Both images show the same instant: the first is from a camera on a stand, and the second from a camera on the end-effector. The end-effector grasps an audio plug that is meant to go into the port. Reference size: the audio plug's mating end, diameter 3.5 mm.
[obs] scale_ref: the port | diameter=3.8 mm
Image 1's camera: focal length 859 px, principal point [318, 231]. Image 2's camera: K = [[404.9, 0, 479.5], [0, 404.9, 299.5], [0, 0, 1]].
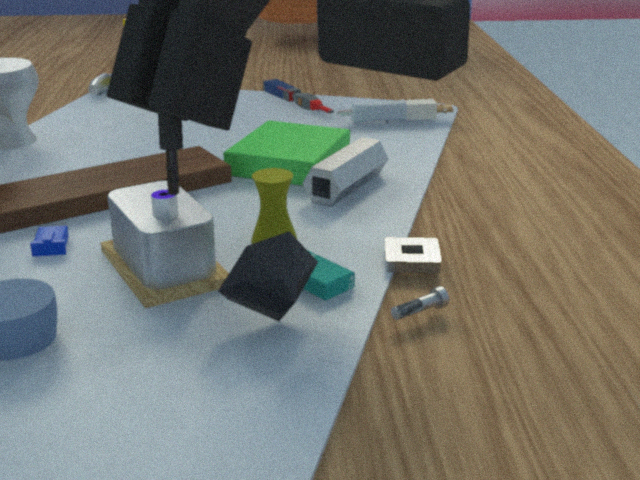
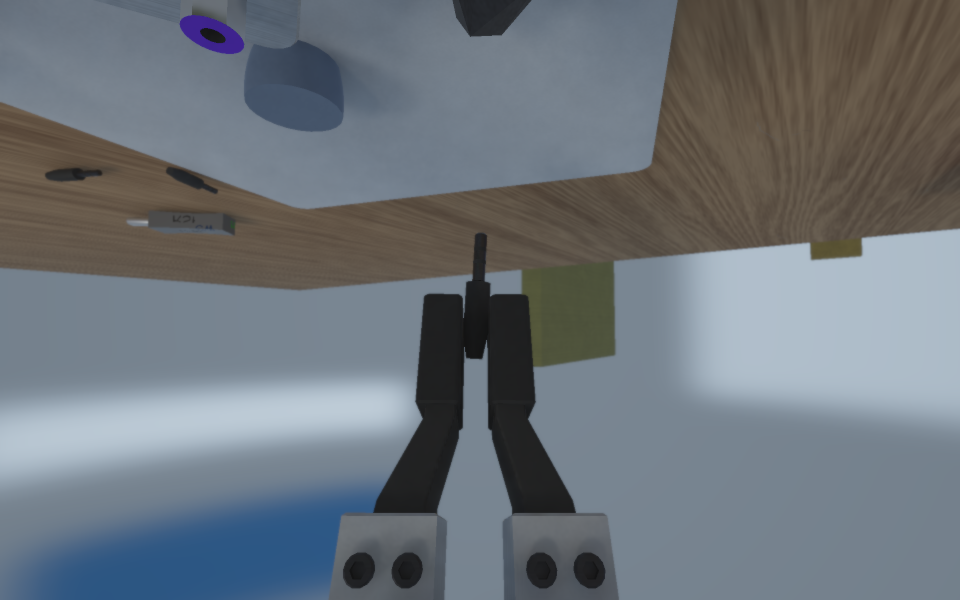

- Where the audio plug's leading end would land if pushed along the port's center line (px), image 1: [179, 271]
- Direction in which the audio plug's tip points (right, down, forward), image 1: [-0.01, 0.95, 0.33]
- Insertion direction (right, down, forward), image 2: [0.01, -1.00, 0.06]
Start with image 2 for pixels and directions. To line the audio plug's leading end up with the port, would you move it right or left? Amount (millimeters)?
Left, 56.9 mm
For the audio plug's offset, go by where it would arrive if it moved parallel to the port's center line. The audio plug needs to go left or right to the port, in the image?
Left
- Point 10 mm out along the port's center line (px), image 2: [210, 90]
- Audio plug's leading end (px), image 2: [481, 233]
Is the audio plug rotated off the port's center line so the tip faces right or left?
Right
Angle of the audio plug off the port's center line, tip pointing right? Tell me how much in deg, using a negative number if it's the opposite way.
4
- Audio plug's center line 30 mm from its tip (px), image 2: [475, 341]
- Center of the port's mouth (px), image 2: [213, 35]
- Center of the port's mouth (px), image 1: [163, 194]
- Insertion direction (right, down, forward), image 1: [0.00, 0.91, 0.42]
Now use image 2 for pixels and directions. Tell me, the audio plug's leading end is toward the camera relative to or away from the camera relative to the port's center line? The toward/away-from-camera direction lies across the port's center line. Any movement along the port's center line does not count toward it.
Away
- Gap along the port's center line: 25.3 mm
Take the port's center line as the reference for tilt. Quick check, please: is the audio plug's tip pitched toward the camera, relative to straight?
No
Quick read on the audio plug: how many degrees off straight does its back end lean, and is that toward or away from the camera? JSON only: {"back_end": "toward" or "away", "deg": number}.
{"back_end": "toward", "deg": 4}
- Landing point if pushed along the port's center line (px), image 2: [481, 145]
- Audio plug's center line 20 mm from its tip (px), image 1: [170, 127]
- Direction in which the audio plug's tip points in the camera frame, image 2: [0.05, -0.99, 0.15]
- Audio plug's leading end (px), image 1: [173, 194]
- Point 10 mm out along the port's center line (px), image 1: [161, 168]
